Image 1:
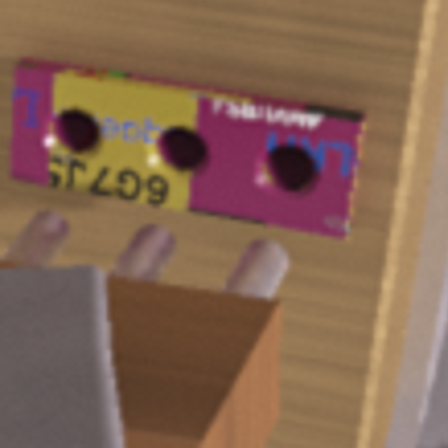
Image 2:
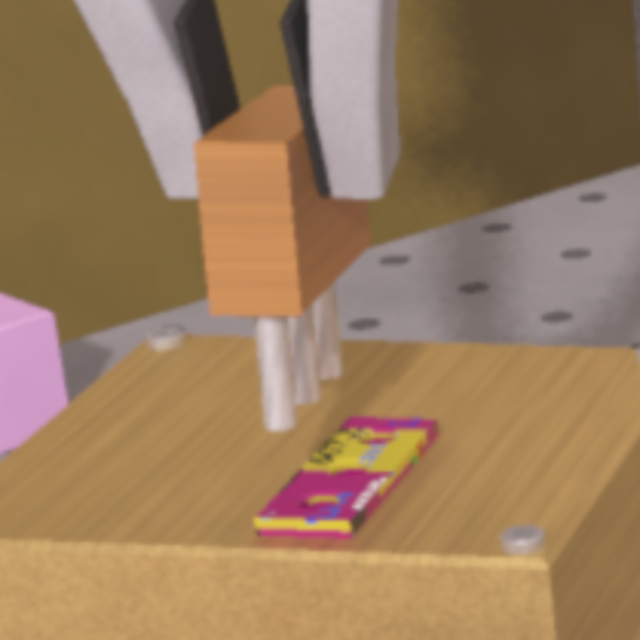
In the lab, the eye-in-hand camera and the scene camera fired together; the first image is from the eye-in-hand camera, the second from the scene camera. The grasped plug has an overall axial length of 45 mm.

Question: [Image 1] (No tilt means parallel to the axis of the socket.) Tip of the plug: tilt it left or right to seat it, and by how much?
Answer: Left by 4°
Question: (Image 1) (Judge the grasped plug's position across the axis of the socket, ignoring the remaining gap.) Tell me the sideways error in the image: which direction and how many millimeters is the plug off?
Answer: Right, 2.4 mm
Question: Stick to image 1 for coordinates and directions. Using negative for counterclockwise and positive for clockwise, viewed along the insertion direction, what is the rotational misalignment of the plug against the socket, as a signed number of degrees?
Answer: -6°
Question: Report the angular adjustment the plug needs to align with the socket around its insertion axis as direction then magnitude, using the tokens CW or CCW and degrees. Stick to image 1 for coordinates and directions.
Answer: CW 6
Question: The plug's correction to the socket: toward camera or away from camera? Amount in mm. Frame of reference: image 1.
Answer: Toward camera, 4.9 mm.
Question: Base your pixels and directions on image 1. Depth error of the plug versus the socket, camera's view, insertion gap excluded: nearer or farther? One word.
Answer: farther
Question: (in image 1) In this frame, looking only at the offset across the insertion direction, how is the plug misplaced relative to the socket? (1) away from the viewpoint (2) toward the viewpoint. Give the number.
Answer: 1
